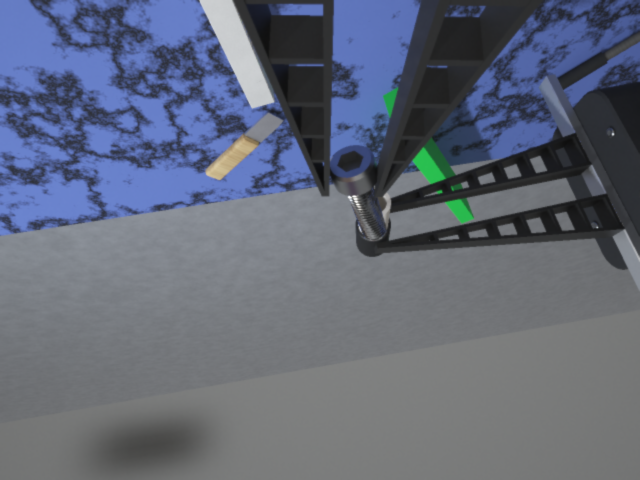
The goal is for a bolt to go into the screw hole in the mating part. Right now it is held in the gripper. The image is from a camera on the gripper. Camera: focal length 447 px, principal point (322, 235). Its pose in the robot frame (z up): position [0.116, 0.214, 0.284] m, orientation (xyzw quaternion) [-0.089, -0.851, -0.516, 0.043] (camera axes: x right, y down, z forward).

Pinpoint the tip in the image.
(374, 231)
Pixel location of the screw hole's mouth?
(374, 202)
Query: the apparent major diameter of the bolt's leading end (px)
24 px
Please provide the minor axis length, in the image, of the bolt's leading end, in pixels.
20 px
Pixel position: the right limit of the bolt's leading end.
(386, 230)
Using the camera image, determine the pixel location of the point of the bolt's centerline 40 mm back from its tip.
(352, 166)
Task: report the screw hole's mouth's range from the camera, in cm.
18.8 cm
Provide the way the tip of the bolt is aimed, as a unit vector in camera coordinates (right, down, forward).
[0.28, 0.52, 0.81]
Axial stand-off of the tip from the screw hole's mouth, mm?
3.6 mm
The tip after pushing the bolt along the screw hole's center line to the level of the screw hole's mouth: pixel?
(374, 234)
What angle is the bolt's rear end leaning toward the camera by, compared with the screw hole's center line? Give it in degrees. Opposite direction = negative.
-11.3
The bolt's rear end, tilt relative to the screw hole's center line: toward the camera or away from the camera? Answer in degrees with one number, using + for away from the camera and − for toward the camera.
11.3
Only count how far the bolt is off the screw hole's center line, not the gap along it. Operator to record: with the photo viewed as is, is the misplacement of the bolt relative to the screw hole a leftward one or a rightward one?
Rightward
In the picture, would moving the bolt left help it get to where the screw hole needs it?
Yes
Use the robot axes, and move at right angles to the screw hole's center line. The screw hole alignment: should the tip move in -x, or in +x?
-x
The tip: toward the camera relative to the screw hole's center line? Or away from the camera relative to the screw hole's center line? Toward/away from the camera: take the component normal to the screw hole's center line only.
toward
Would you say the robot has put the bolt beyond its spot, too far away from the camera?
No
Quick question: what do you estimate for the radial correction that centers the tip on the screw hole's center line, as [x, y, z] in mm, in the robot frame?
[-3.0, -1.7, -13.8]
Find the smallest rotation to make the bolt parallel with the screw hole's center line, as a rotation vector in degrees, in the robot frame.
[-14, -1, -9]
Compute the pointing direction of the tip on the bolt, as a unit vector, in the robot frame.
[-0.16, 0.98, 0.12]
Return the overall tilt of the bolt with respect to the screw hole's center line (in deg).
16.8°
